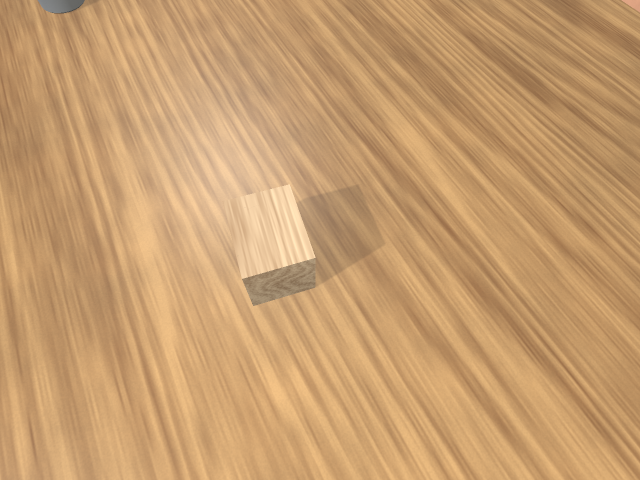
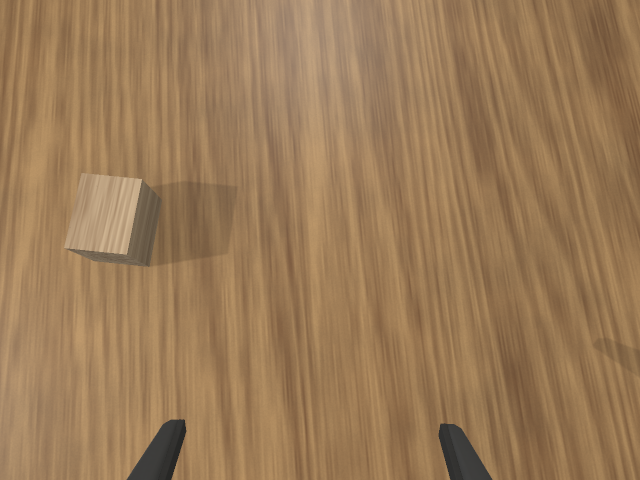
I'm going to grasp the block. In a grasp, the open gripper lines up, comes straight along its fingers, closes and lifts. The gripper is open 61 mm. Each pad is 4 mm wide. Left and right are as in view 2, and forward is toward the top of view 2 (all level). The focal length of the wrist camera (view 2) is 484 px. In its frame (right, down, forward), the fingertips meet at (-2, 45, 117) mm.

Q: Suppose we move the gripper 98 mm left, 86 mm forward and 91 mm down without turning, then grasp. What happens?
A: The fingers miss it, and close on air.

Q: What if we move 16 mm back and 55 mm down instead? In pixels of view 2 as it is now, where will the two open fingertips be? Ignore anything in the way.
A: (224, 453) and (401, 456)

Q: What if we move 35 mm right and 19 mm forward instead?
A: (331, 344) and (574, 349)
